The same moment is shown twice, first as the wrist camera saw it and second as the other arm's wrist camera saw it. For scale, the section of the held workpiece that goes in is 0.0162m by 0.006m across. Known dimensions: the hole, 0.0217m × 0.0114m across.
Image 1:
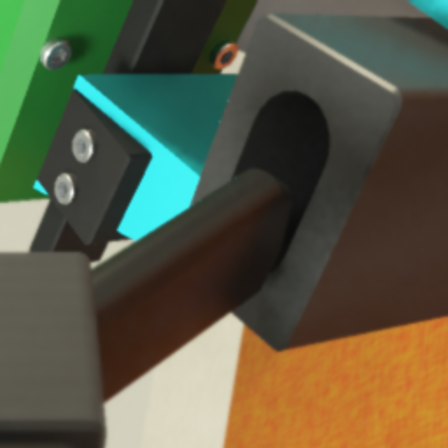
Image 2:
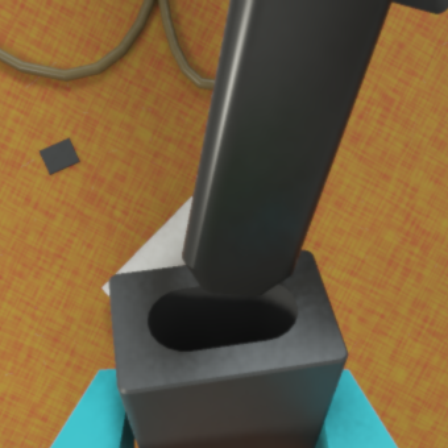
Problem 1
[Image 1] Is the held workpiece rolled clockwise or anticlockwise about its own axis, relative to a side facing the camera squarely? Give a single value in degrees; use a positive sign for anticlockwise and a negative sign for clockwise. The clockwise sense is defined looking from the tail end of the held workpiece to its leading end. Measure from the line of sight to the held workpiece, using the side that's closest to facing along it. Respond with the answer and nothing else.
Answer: 34
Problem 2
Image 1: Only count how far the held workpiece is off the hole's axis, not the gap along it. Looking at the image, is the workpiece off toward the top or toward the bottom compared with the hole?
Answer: It's off toward the bottom of the image.
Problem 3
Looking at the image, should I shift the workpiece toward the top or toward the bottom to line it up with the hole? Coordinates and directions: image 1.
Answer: Shift it toward the top of the image.
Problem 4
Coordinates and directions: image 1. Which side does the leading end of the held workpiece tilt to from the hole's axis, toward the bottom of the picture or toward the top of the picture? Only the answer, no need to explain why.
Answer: Up
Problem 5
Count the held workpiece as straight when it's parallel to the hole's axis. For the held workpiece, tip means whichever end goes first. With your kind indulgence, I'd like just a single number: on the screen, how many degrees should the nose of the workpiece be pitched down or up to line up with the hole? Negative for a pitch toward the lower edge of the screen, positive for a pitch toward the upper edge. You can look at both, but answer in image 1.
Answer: -20°
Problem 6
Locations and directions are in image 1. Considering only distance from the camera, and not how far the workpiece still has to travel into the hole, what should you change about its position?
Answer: Move it farther from the camera
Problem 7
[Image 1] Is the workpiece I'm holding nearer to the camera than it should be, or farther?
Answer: It's nearer than it should be.
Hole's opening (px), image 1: (269, 188)
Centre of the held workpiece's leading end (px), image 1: (273, 219)
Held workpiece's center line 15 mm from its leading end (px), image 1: (185, 279)
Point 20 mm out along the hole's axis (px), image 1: (133, 200)
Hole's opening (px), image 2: (223, 314)
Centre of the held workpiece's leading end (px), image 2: (232, 287)
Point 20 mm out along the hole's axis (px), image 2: (222, 198)
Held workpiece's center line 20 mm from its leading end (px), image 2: (271, 145)
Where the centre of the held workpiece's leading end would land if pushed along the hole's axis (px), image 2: (232, 294)
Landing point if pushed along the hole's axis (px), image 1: (283, 218)
